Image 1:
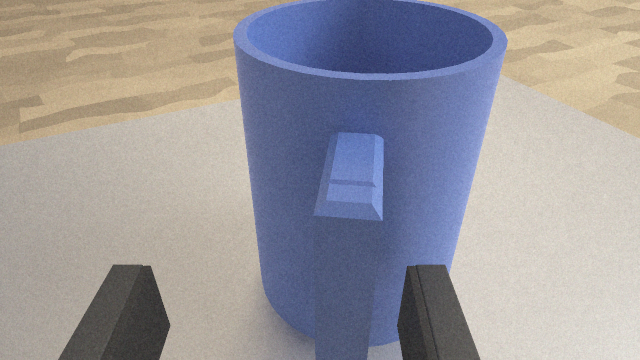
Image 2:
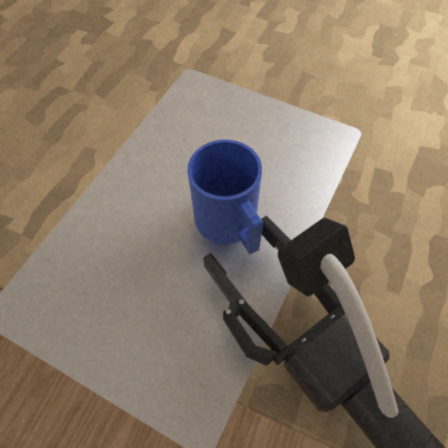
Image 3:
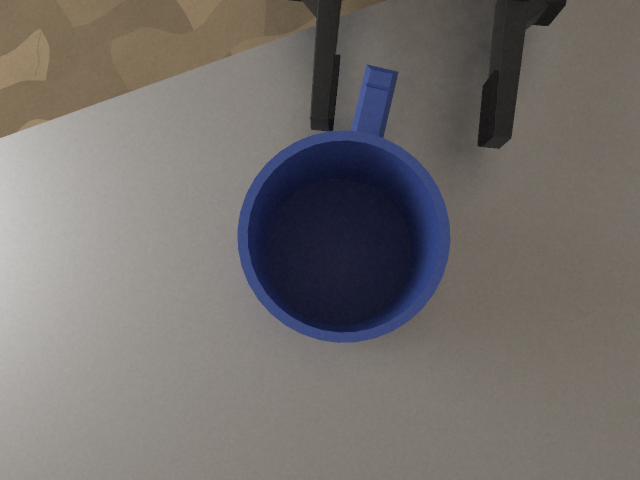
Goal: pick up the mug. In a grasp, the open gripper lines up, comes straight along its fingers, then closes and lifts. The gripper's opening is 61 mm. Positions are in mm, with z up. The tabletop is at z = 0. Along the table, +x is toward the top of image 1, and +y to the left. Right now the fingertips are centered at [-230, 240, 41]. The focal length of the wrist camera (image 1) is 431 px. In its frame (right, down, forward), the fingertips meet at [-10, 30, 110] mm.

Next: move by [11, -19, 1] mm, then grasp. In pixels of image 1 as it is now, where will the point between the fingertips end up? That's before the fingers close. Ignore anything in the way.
[354, 260]

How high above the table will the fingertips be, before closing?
42 mm

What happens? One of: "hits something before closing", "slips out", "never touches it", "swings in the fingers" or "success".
success

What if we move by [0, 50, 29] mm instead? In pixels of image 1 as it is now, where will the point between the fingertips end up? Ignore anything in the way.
[40, 207]
